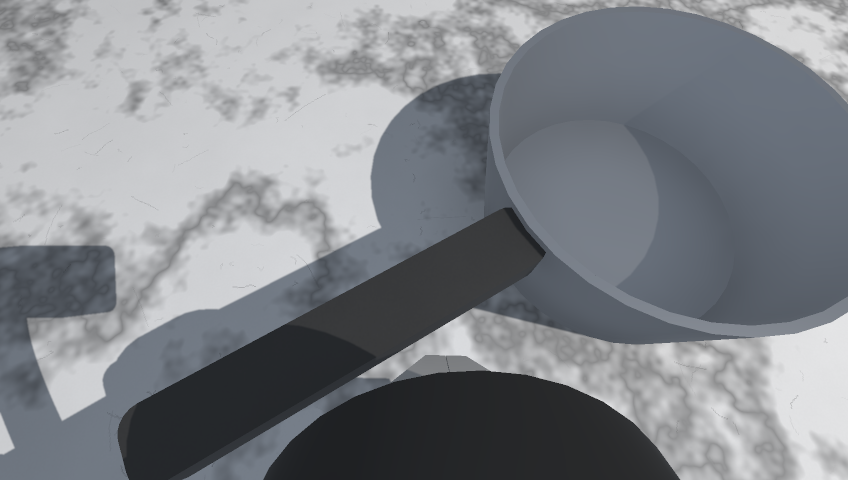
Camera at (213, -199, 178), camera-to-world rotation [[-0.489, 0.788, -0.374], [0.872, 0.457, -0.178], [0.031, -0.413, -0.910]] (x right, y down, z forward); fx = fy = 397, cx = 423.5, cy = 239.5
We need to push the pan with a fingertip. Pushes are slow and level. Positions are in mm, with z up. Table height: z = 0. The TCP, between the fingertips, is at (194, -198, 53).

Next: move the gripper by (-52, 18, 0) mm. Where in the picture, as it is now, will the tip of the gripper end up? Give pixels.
(563, 252)

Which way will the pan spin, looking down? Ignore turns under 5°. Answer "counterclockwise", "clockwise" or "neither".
neither

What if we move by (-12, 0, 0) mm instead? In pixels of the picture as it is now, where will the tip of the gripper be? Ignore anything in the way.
(462, 327)

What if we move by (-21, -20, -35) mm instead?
(419, 302)

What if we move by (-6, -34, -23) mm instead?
(368, 310)

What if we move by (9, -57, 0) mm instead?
(274, 294)
